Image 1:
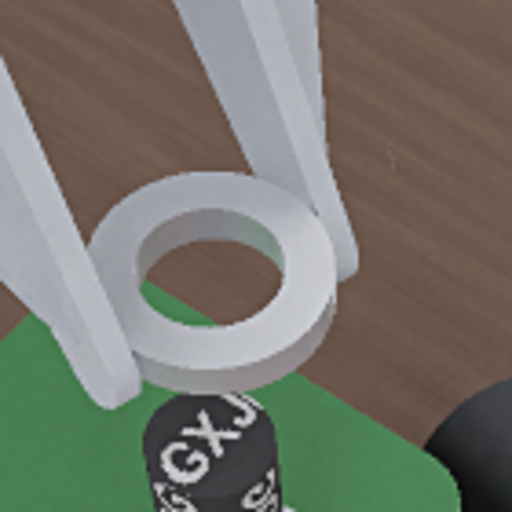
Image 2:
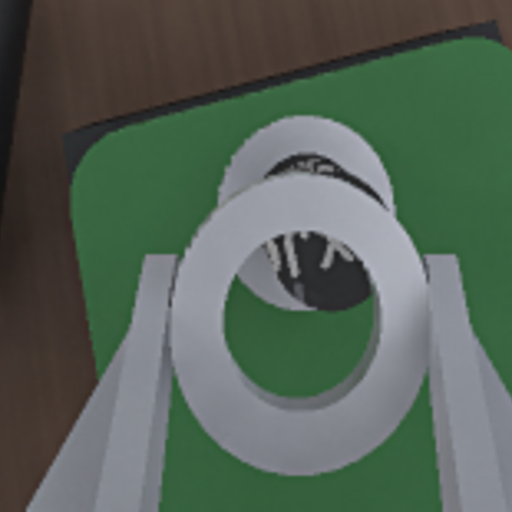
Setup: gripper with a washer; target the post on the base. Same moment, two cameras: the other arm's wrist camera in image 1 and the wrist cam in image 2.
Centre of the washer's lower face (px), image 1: (213, 296)
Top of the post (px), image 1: (208, 432)
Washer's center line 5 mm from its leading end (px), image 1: (210, 268)
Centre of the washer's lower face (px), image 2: (298, 309)
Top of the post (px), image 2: (334, 242)
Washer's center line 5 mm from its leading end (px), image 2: (302, 319)
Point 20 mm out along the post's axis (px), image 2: (356, 267)
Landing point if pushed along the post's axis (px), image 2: (286, 283)
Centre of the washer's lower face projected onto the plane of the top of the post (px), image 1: (224, 382)

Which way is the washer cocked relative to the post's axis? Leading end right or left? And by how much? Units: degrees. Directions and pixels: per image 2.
0 deg

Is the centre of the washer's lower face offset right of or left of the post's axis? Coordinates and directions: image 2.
Left

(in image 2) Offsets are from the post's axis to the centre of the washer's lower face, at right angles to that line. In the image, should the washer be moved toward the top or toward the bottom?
Top

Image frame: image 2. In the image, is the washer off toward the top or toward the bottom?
Bottom
